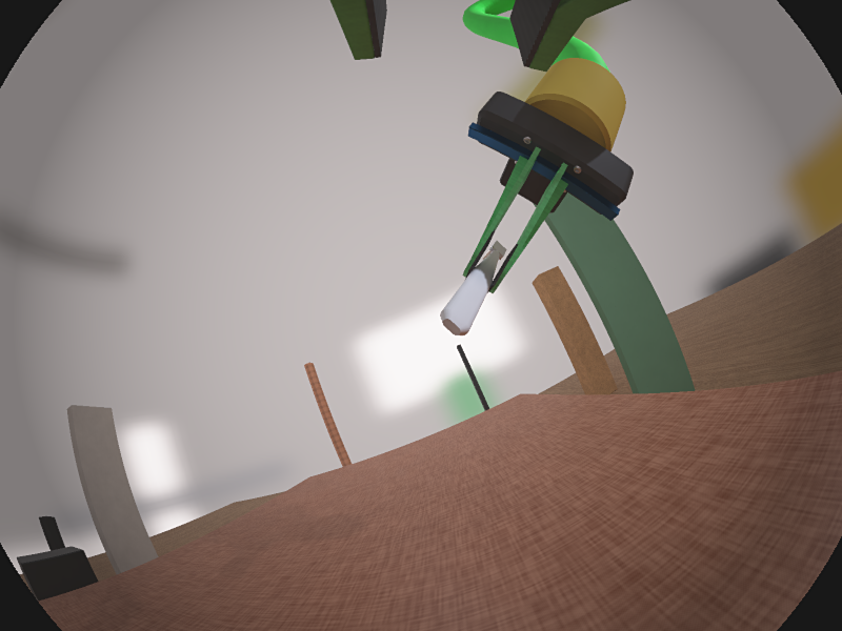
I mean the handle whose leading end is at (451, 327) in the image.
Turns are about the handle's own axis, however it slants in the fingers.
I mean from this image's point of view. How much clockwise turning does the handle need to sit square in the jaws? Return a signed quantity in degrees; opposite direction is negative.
-13

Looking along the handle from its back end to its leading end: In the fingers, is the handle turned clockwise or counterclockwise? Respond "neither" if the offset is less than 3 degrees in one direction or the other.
counterclockwise

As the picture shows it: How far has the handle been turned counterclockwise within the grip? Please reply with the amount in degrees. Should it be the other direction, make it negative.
-13
